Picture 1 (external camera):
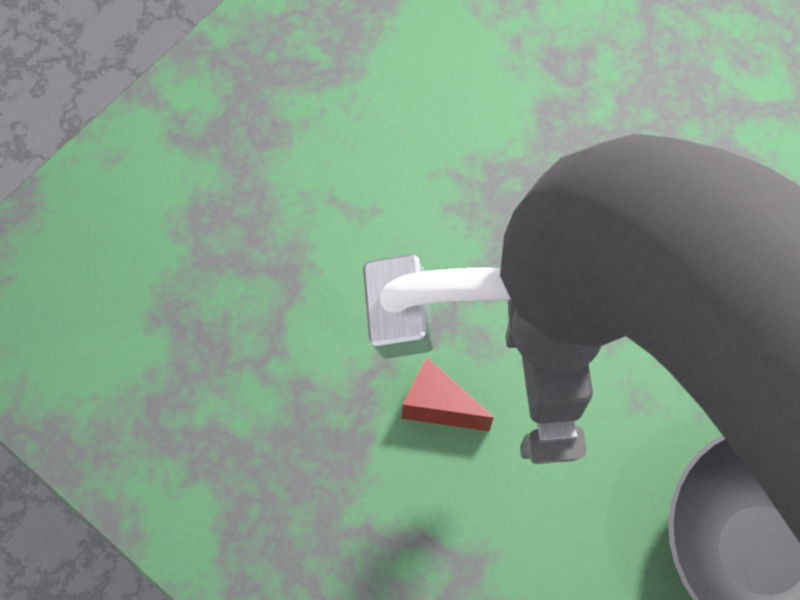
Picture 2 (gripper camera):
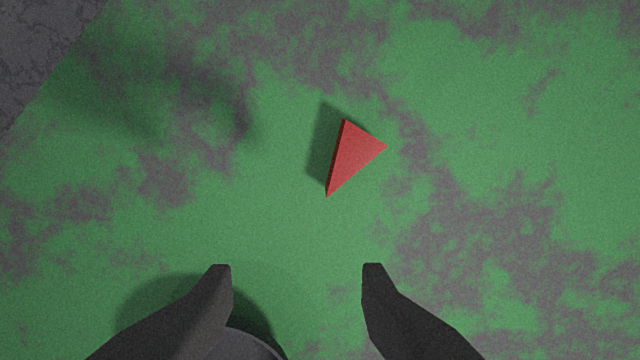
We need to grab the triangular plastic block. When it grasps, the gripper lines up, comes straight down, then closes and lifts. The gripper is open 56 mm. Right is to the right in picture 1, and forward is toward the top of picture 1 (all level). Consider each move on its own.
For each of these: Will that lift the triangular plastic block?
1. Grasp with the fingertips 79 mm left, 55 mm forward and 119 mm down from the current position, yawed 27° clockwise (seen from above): No.
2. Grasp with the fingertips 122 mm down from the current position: No.
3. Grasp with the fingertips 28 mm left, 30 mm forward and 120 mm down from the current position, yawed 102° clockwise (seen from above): No.
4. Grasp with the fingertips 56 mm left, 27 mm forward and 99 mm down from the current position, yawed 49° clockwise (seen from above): Yes.
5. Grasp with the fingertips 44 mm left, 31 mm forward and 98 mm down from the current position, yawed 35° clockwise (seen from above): Yes.
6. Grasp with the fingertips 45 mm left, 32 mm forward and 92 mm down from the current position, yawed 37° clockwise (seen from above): No.
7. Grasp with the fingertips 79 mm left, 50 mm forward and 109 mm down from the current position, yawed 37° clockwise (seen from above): No.
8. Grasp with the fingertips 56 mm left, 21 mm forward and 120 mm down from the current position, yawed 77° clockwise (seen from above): No.
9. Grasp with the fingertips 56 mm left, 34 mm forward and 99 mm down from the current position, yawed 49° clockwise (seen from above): Yes.
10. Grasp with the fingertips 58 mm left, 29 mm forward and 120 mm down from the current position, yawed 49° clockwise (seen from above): Yes.
